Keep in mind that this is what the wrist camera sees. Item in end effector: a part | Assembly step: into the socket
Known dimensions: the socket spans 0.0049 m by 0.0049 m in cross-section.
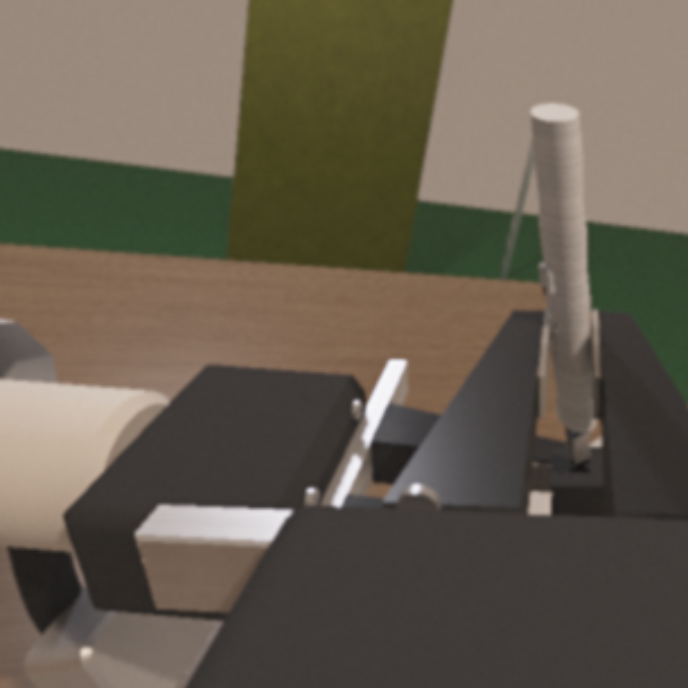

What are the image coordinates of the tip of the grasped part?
(578, 455)
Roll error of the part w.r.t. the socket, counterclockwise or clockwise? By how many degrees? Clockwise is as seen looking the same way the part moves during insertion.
Can't tell exactly from this view: probably between 1 degree counterclockwise and 46 degrees counterclockwise. I'd look again from closer, or from another side.
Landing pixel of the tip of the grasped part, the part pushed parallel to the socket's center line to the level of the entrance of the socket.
(579, 472)
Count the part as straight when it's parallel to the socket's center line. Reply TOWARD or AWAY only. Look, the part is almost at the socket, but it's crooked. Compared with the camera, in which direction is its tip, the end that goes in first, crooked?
AWAY
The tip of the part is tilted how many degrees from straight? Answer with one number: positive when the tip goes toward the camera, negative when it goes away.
-6°
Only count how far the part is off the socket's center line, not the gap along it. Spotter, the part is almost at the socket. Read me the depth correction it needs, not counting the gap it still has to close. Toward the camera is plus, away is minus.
-2 mm
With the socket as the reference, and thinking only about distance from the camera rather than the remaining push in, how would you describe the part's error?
Closer to the camera than the target
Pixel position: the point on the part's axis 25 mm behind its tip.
(573, 375)
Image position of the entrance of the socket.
(579, 465)
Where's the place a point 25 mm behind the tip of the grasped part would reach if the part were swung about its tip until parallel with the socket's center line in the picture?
(573, 368)
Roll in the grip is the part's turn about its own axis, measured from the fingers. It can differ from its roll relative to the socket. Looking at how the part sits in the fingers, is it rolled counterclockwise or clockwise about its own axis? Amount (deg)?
Can't tell exactly from this view: somewhere between 23 degrees counterclockwise and 68 degrees counterclockwise. A closer look or another angle would help.
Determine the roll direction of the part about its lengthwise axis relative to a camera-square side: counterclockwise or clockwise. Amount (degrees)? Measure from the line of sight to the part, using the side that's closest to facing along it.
Unclear from this view: probably between 13 degrees clockwise and 32 degrees counterclockwise. A closer look or another angle would help.
